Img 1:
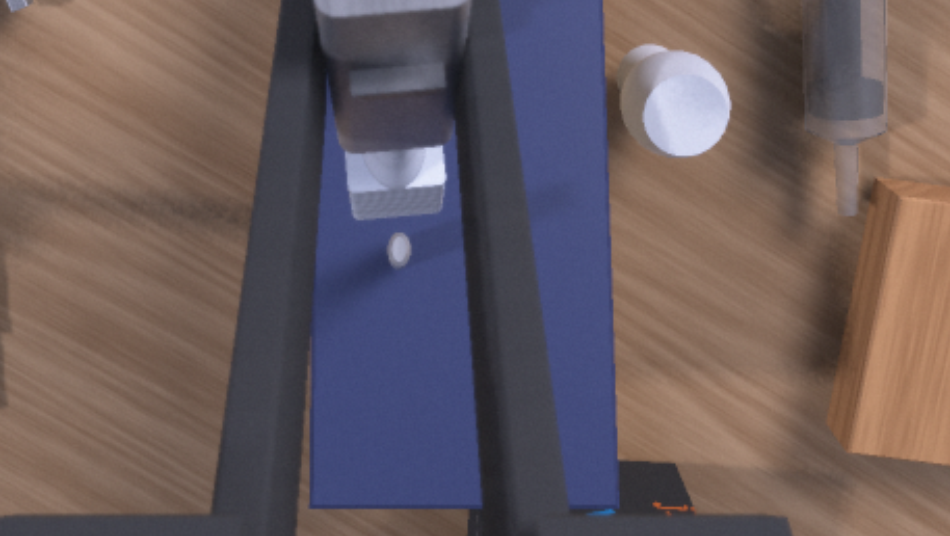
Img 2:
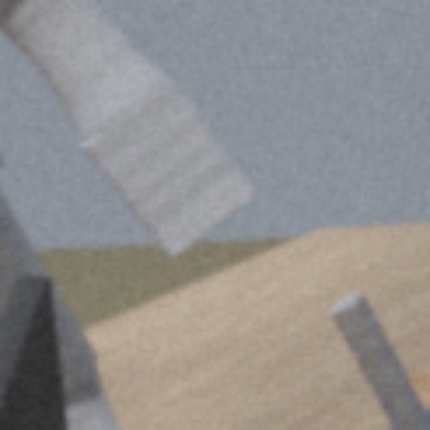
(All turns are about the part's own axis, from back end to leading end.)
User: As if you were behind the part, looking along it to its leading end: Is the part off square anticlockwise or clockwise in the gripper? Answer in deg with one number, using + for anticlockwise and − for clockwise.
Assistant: 5.2
